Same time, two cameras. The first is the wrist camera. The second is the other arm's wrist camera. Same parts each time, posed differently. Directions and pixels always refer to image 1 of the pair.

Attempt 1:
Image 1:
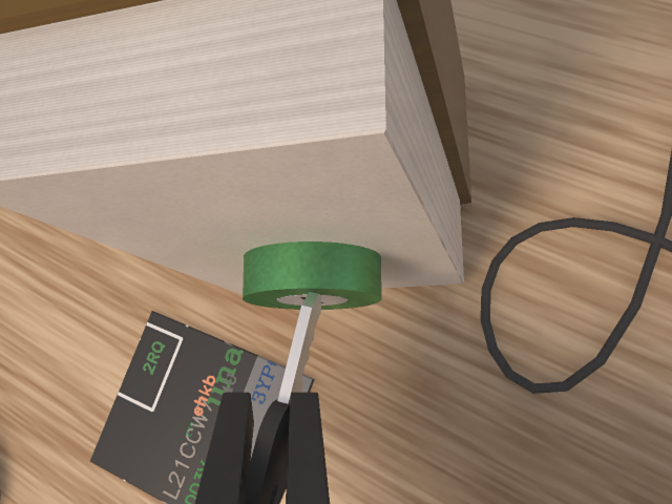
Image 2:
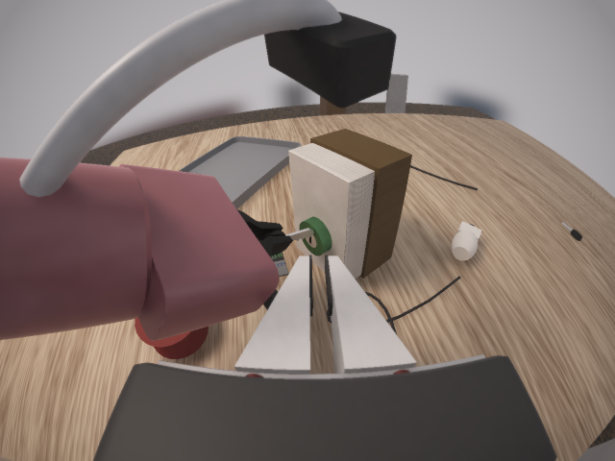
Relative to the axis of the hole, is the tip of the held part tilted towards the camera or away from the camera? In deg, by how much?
5° towards

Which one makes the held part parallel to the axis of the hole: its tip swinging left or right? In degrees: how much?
14° left
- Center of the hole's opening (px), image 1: [312, 300]

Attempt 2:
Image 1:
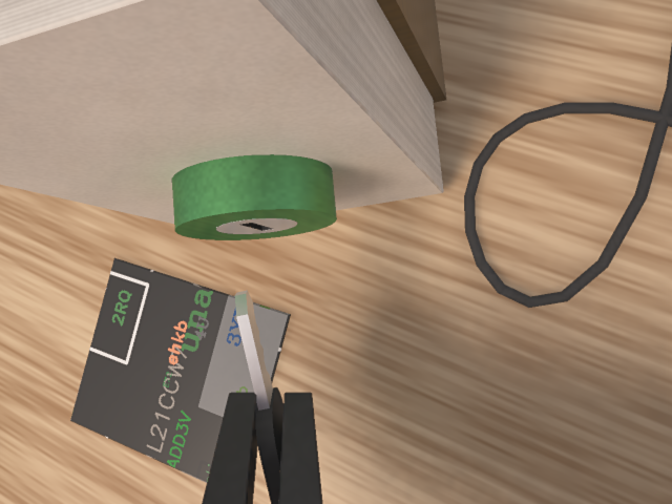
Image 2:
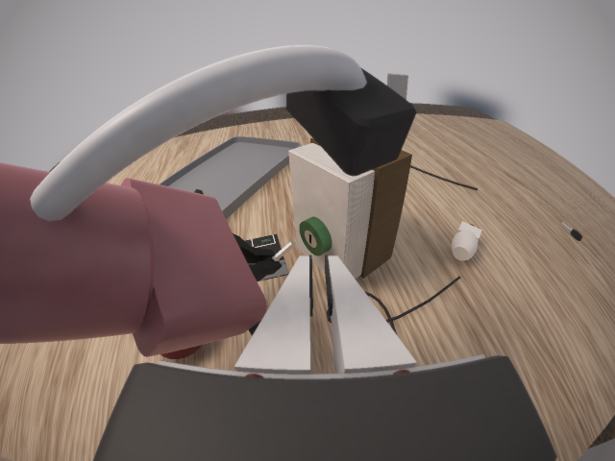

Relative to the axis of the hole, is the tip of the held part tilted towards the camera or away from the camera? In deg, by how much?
16° towards

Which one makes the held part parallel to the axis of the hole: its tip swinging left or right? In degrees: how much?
8° right
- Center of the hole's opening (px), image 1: [257, 226]

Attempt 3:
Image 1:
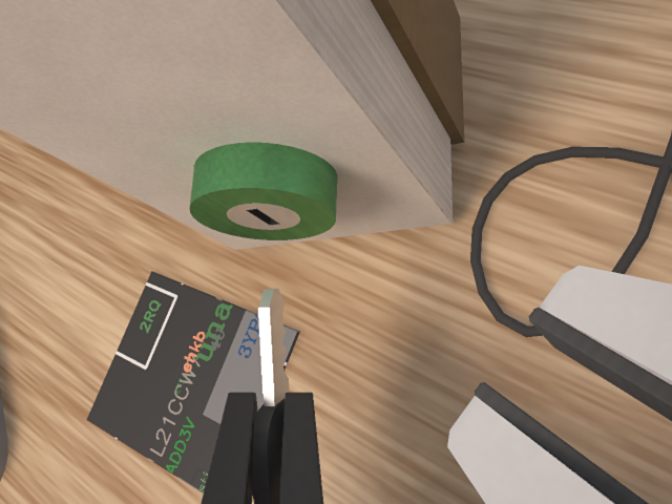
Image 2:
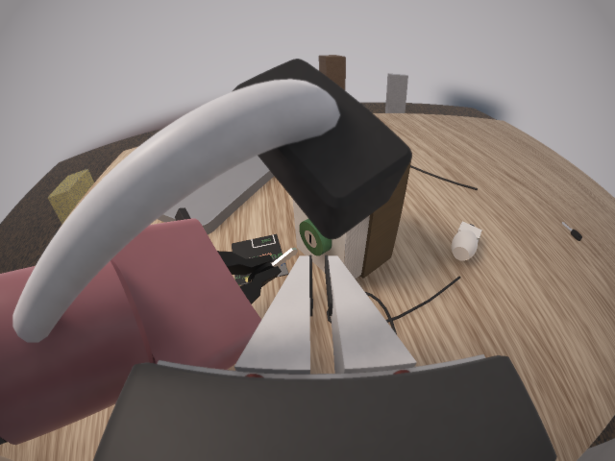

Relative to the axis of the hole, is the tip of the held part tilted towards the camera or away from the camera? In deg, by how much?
17° towards

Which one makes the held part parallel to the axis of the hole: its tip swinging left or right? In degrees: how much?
7° right
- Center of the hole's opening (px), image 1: [263, 217]

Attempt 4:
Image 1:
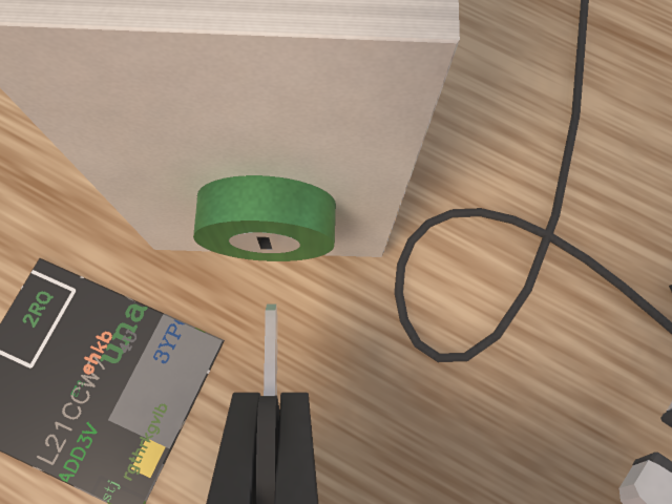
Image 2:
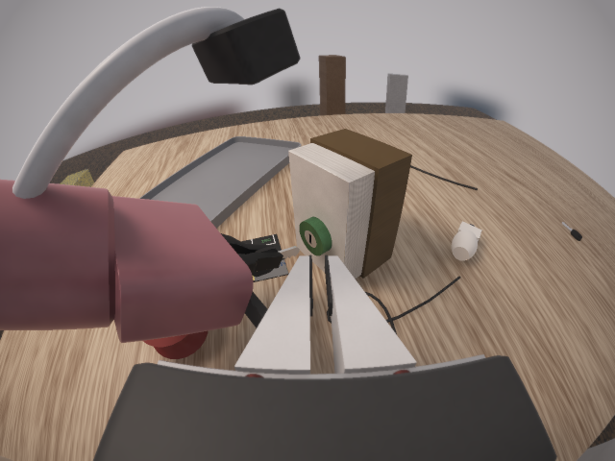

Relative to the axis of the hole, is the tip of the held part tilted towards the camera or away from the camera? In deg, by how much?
17° away

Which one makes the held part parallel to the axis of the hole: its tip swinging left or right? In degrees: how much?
2° right
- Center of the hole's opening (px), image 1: [264, 243]
